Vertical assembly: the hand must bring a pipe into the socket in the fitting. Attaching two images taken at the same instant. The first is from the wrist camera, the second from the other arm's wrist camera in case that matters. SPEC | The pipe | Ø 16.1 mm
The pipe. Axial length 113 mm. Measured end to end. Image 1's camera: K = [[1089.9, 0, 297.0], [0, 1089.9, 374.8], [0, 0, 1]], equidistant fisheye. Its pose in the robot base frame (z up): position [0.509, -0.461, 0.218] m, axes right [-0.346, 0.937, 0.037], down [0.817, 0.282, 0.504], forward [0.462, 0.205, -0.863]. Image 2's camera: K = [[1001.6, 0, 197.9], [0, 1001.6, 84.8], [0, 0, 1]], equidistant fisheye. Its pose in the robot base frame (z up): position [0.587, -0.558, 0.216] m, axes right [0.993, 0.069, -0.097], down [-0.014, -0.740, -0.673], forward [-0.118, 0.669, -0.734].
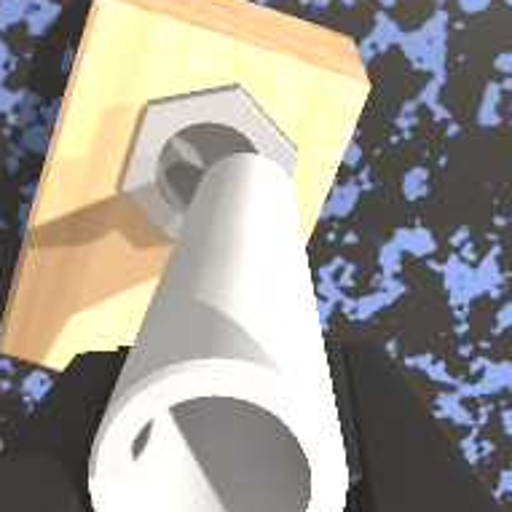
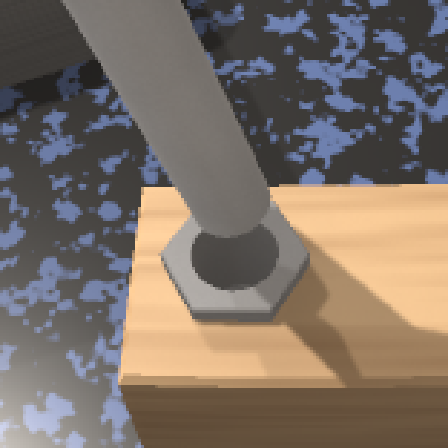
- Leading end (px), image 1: (244, 202)
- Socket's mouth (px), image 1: (208, 173)
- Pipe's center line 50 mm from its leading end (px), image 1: (238, 267)
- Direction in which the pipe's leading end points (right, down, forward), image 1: [-0.03, -0.31, 0.95]
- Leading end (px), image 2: (231, 202)
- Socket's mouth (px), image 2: (234, 253)
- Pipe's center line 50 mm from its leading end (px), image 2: (147, 46)
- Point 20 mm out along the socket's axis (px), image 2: (227, 195)
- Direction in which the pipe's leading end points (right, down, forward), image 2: [0.30, 0.60, 0.75]
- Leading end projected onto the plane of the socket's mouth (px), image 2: (234, 227)
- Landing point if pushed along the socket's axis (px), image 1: (245, 183)
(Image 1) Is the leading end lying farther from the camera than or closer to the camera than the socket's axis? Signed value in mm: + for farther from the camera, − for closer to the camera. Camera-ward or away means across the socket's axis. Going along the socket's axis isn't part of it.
1.5
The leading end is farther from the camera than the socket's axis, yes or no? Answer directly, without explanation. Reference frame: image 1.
Yes
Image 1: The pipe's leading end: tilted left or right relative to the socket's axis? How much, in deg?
Right, 1°
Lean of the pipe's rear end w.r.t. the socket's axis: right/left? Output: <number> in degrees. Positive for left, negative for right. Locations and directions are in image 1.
1
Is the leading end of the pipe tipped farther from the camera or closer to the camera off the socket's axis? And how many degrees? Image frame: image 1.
Farther, 12°
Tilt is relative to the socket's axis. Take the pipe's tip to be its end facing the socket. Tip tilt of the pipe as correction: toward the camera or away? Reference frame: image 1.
As correction, the tip should be tilted 12° toward the camera.
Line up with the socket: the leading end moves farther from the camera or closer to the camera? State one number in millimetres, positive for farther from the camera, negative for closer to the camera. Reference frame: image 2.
-6.4
